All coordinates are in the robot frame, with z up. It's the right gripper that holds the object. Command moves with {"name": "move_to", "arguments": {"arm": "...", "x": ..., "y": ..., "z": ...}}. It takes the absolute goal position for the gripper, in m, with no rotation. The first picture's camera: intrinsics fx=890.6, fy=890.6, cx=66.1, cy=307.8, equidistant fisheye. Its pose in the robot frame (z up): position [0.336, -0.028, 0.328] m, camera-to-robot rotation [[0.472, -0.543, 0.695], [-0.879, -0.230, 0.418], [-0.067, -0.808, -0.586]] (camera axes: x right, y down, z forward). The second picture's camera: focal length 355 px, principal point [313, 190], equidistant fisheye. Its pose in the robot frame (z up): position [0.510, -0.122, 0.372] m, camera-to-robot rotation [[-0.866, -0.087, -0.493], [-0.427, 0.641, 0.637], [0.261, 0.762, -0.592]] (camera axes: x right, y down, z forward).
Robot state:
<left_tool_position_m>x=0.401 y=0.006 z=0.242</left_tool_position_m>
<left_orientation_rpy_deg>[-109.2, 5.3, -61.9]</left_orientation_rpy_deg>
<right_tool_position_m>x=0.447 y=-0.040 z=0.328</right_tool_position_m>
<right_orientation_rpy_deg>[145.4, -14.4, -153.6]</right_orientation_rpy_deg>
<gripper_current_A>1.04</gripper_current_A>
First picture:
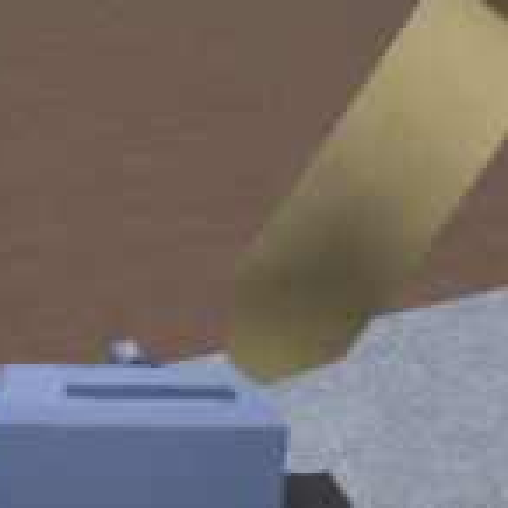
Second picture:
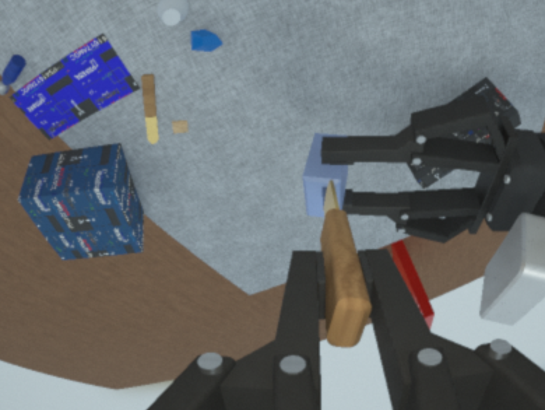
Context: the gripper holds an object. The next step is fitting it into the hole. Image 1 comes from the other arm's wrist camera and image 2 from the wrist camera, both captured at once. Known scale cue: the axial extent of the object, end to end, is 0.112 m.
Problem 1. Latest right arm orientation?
[145.4, -14.4, -153.6]
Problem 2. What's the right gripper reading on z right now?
0.328 m
